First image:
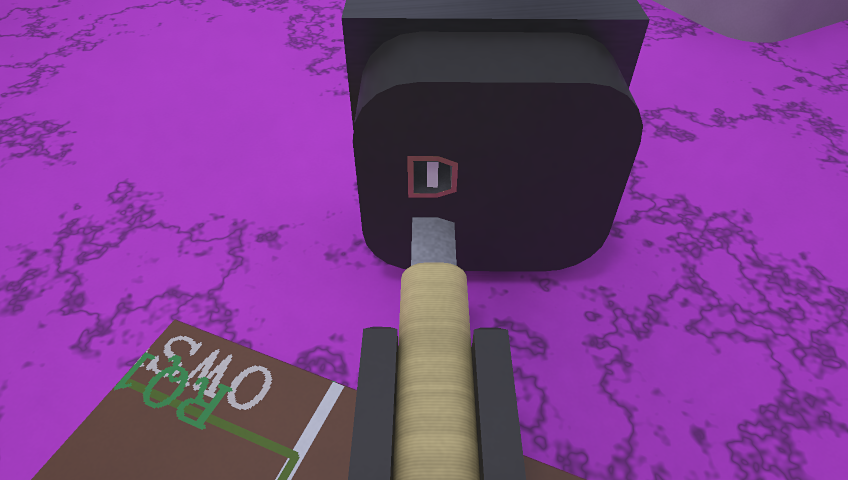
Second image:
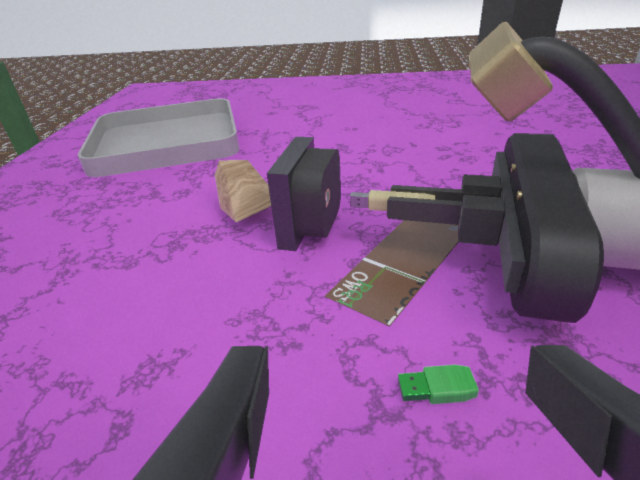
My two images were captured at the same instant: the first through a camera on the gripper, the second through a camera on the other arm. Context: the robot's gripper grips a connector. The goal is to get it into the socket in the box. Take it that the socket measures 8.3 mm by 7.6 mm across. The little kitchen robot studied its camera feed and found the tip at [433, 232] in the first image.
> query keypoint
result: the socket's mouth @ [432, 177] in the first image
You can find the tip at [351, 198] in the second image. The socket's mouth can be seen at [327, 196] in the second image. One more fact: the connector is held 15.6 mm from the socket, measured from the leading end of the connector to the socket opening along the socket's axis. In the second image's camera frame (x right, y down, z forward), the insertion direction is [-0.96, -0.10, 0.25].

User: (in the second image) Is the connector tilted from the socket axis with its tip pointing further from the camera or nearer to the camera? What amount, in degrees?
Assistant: 0 deg
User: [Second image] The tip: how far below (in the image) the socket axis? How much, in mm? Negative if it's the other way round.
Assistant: 0.0
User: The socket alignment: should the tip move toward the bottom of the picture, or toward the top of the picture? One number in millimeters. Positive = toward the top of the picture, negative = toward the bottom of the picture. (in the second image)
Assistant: 0.0
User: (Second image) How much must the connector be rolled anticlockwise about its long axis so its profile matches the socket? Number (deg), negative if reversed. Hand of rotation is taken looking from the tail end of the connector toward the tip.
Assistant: 0
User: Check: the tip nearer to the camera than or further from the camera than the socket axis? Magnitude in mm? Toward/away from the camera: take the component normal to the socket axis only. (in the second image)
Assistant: 0.0 mm
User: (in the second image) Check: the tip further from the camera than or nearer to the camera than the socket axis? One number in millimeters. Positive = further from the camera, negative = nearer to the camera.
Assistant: 0.0
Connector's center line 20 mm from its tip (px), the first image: [434, 325]
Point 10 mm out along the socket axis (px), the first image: [432, 211]
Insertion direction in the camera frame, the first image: [0.01, -0.72, 0.70]
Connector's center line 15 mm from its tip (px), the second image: [374, 200]
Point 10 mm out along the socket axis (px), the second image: [342, 198]
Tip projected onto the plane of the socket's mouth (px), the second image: [327, 196]
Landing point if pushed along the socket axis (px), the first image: [432, 177]
